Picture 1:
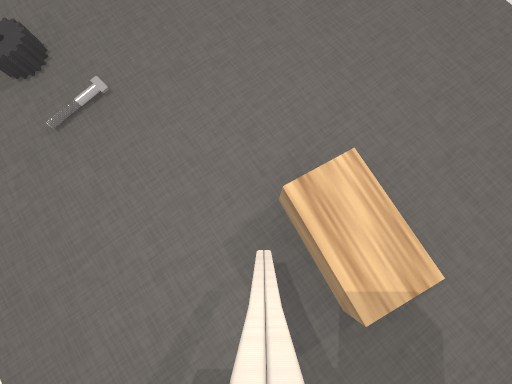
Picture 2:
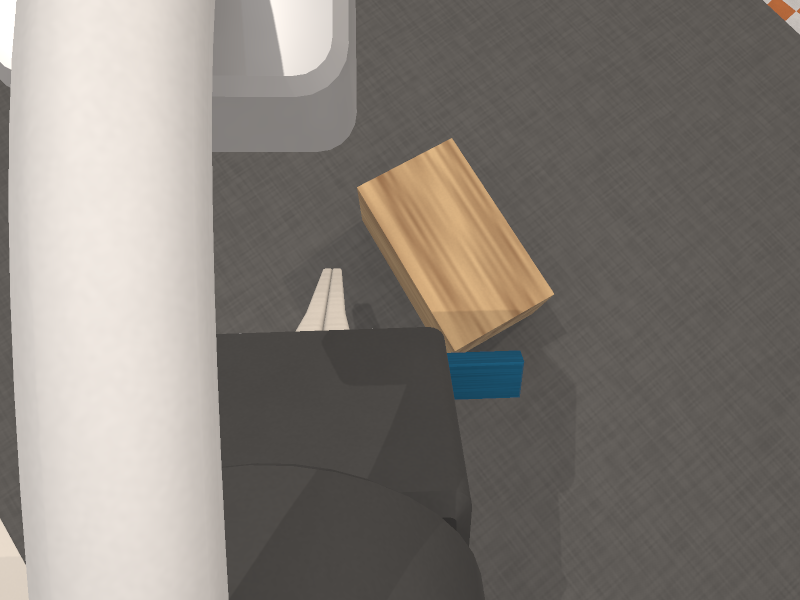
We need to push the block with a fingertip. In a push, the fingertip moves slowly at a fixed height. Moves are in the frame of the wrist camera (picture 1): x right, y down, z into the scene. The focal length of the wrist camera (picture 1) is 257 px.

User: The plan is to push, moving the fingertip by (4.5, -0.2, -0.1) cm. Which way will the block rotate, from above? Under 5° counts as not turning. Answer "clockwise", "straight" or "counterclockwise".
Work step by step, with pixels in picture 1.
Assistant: The push goes from (263, 252) to (358, 249).
In picture 1, it goes mostly right.
The center of mass is at (348, 232). Projected to the push's height, it's at (355, 231).
The push's line passes below the center of mass.
Pushing right, below the center of mass, turns it counterclockwise.
Answer: counterclockwise
